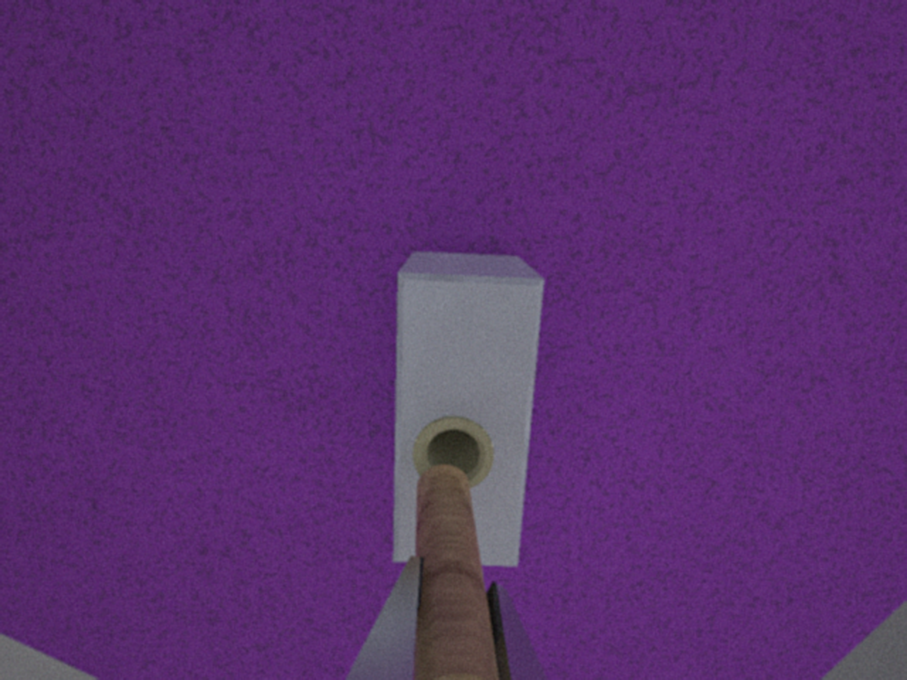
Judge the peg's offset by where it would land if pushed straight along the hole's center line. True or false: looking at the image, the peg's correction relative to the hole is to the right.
True
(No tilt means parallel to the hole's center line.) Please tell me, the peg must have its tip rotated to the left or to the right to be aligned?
To the right.
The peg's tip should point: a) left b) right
b
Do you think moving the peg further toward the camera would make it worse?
No
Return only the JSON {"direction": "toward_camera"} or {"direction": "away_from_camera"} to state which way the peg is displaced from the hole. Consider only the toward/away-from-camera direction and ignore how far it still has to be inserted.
{"direction": "away_from_camera"}
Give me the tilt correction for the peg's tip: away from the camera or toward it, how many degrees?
Away from the camera, 4°
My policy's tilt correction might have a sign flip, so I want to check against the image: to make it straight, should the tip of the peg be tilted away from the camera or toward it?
The tip should be tilted away from the camera.
